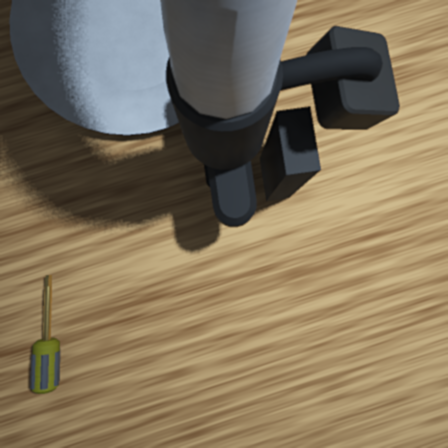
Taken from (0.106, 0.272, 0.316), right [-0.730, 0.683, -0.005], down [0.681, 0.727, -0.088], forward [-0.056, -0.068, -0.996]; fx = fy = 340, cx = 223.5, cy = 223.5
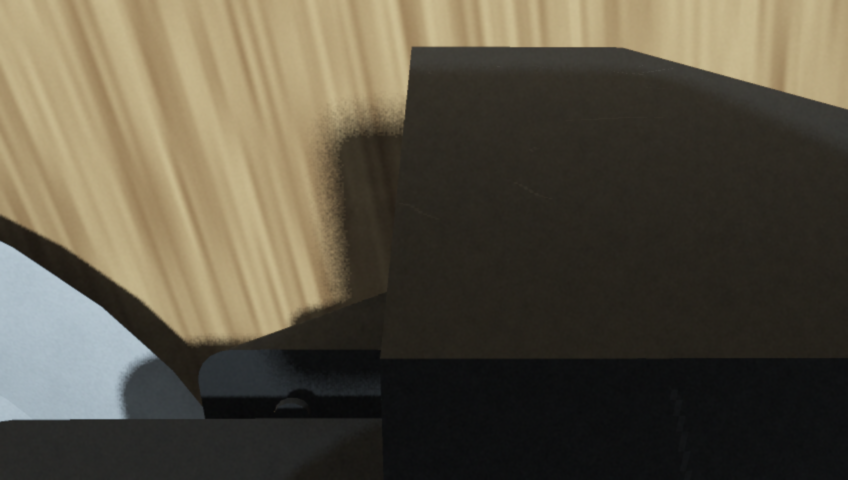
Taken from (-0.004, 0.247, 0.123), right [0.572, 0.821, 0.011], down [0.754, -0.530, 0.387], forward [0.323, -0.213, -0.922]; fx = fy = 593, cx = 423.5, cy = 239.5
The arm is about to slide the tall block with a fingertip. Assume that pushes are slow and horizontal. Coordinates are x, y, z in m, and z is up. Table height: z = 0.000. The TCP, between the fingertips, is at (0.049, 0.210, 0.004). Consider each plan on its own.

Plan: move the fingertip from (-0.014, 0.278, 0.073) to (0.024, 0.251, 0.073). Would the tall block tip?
Yes

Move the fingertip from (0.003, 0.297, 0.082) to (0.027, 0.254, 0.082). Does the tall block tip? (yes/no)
yes
